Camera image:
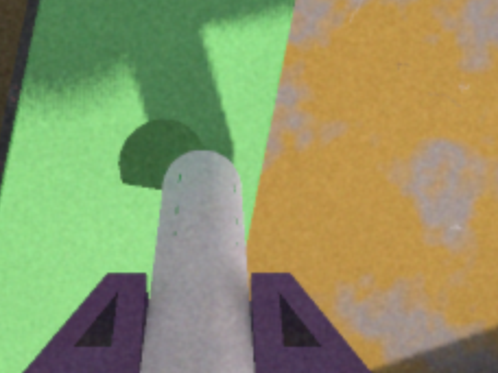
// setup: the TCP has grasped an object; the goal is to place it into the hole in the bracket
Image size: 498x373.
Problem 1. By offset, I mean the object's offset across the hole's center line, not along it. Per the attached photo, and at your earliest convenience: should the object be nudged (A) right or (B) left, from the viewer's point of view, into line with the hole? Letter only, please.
B
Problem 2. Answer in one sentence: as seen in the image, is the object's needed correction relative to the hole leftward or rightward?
Its needed correction is leftward.
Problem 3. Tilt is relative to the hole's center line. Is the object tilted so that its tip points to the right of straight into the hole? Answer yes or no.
yes
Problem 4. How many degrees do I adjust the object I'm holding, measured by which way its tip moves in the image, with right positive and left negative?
-7°
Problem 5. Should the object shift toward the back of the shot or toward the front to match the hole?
Toward the front
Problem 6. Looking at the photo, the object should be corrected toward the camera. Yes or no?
Yes
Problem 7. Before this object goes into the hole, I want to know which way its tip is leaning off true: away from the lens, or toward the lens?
Toward the lens
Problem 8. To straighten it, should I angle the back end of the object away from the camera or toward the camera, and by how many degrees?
Toward the camera, 2 degrees
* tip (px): (202, 188)
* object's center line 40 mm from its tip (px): (197, 364)
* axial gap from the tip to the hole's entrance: 4.0 mm
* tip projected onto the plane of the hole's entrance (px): (199, 177)
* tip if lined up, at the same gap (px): (163, 172)
